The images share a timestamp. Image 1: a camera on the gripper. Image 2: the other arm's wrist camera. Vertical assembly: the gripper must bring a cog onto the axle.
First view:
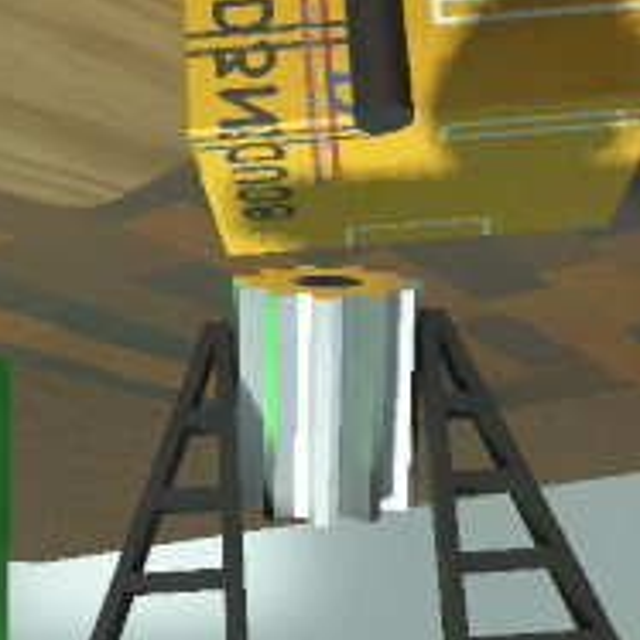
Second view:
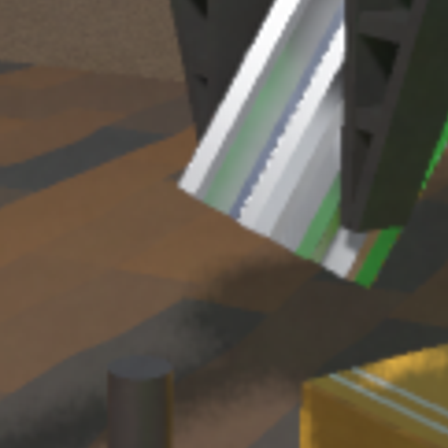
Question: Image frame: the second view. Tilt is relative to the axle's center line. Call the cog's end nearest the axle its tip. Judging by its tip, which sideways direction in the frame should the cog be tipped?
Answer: Right
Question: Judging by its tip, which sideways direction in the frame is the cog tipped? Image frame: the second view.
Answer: Left
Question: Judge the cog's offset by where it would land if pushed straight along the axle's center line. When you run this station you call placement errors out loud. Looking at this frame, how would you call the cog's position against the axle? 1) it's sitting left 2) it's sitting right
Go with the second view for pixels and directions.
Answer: 2
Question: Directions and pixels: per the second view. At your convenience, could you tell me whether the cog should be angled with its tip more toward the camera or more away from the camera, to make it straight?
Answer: Away
